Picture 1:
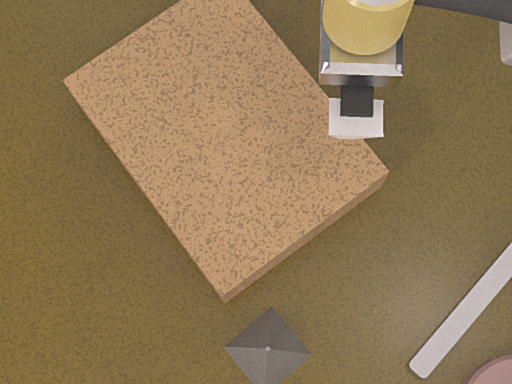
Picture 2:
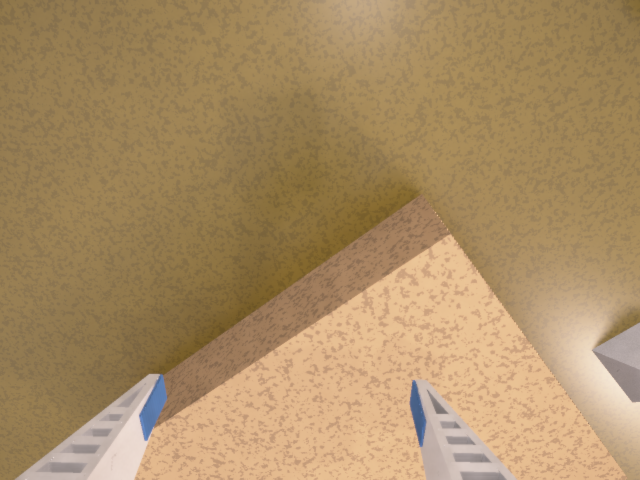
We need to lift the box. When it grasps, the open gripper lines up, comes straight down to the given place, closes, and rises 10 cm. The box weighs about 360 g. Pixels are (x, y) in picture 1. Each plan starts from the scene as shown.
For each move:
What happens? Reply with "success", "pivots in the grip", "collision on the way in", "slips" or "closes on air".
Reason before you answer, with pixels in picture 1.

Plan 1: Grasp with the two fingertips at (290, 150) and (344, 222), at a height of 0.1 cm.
Way in: a finger hits the box at (287, 135).
Answer: collision on the way in

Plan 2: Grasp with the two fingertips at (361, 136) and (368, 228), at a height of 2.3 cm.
Way in: clear.
The fingers overlap it by 2.2 cm from their tips.
They meet a corner or a slope.
That's too steep for friction to hold.
Answer: slips
